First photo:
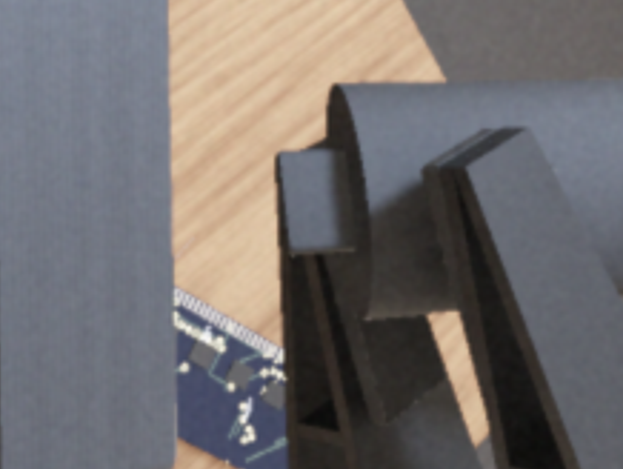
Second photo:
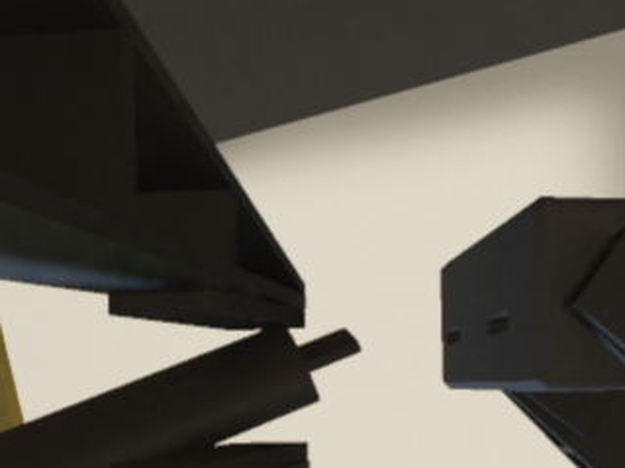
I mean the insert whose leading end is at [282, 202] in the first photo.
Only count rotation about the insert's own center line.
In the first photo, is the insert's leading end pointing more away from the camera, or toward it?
Toward
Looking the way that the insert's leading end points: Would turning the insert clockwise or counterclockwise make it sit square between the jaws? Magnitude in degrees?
15 degrees counterclockwise
